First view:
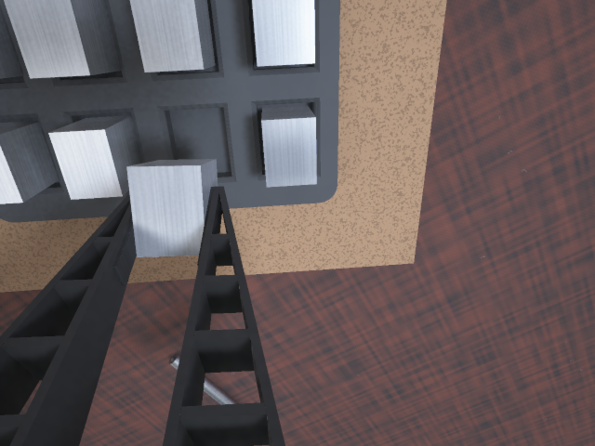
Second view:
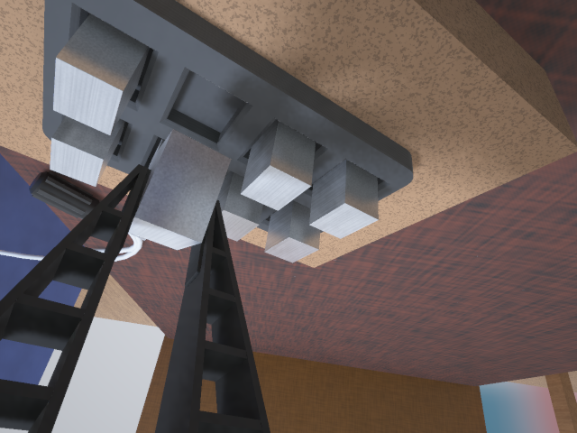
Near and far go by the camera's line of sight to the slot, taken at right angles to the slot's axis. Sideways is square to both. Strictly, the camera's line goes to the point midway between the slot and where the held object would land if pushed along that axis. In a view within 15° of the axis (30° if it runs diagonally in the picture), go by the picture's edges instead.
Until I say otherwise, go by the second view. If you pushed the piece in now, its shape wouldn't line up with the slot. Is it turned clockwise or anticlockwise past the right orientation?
It's turned clockwise past it.
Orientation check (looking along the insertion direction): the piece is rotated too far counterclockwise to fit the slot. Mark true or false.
False
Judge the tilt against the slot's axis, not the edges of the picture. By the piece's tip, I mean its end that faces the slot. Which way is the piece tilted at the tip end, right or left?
Right
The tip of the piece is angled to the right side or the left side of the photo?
It is angled to the right side.
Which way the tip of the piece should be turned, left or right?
It should be turned to the left.
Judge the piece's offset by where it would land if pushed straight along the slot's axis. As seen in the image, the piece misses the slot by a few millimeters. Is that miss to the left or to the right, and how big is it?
To the right, 0.7 mm
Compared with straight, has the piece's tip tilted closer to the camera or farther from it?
Closer to the camera.
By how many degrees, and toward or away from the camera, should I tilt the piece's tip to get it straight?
13 degrees, away from the camera.
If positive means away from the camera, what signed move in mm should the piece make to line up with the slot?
+10.1 mm
